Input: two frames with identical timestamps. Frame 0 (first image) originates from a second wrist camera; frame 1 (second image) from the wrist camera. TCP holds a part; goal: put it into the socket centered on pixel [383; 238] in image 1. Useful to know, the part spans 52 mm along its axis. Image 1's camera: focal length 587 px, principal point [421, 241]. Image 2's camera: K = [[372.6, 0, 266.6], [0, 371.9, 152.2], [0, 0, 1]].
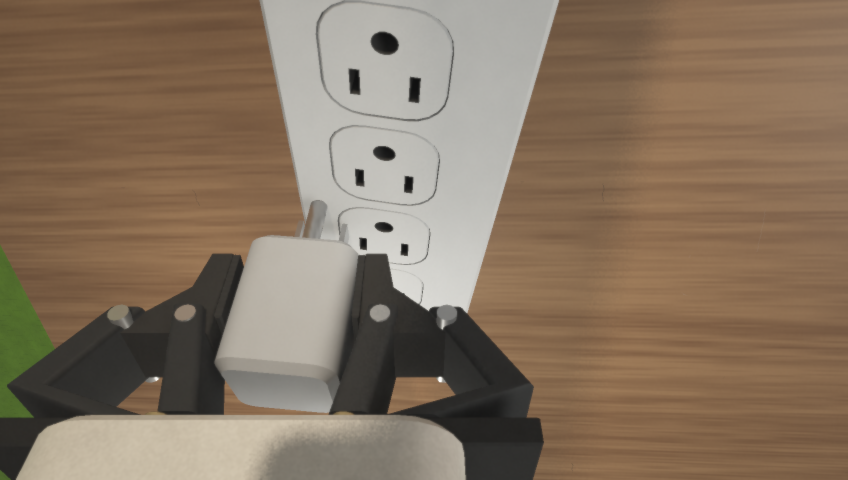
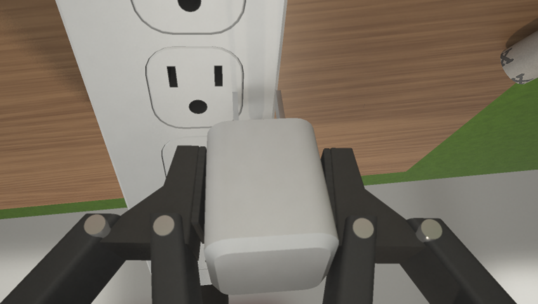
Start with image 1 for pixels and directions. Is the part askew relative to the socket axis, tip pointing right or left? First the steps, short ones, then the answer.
Tip at [322, 217]
50 mm back along its center line: [282, 384]
If it were straight, that would be at [276, 387]
The difference has a component of 6.3 px right
At about 4.25 px/mm, that's 6.3 / 4.25 = 1.5 mm
Its tail end leans asin(1.5 / 50) = 2° that way, so its tip points left
=> Left
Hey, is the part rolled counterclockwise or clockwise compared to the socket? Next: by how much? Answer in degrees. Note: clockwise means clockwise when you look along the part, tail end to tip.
3 deg counterclockwise
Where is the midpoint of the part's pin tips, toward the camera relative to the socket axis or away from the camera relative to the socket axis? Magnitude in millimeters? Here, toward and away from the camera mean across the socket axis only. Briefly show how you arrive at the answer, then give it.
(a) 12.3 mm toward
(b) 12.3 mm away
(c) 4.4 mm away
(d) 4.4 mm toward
Image 1: tip at [322, 217], socket at [383, 238]
Image 2: tip at [256, 110], socket at [196, 91]
Let g be the gap along the axis, d the offset away from image 1's camera, and s the offset to the right in image 1
s ≈ -18.7 mm
In image 1 it looks -2.4 mm out along the axis: 0.85 g + 0.52 d + 0.03 s = -2.4
In image 2 it looks 5.3 mm out along the axis: 0.61 g - 0.79 d - 0.08 s = 5.3
Solving: g = 0.5 mm, d = -4.4 mm
=> d
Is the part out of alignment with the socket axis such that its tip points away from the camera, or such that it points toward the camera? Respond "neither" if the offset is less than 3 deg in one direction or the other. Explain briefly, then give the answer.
If it were straight, the part would be seen about 58° from end-on
It's seen about 54° from end-on
Its tail end leans 58 - 54 = 4° toward the camera, so its tip points away from the camera
=> Away
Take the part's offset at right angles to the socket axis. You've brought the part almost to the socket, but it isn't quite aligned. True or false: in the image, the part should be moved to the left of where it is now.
False
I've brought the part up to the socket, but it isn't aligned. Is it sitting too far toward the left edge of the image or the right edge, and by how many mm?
The left edge, 18.7 mm
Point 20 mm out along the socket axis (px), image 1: [372, 298]
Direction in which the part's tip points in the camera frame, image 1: [0.09, -0.82, 0.57]
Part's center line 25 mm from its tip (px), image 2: [262, 175]
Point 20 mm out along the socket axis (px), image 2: [196, 139]
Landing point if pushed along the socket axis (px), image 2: [256, 109]
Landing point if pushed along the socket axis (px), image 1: [322, 215]
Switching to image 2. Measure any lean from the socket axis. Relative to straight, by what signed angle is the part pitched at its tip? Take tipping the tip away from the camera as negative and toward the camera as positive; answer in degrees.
+3°
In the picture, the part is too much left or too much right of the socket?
Too much right
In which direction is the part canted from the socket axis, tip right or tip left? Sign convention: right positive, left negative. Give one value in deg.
2
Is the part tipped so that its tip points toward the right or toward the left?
Its tip points toward the right.
